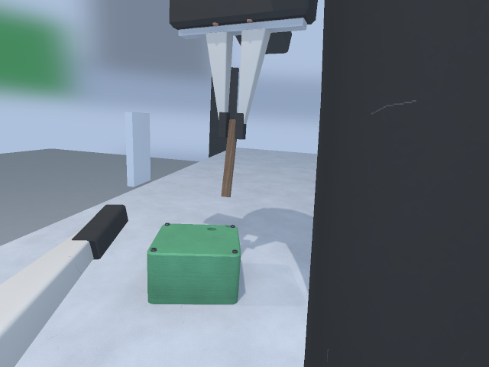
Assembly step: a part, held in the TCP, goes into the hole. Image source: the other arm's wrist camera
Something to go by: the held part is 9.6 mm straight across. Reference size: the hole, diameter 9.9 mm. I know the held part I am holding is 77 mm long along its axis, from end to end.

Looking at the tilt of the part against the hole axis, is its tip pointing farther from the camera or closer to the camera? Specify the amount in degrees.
14.2° closer

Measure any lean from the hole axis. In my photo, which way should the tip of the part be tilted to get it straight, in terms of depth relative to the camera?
Away from the camera

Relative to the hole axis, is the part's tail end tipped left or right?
Right

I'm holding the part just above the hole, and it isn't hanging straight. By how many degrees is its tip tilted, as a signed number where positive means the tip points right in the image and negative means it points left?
-3.6°
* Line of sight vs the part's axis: 88.5°
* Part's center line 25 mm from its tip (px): (228, 171)
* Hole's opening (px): (212, 228)
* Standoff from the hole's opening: 35.4 mm

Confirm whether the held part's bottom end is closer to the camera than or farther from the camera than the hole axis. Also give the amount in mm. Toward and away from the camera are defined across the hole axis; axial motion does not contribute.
Hard to tell from this view: probably between 10.0 mm closer and 1.0 mm farther. I'd look again from closer, or from another side.
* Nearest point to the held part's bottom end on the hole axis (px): (213, 195)
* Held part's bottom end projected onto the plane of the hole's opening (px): (224, 230)
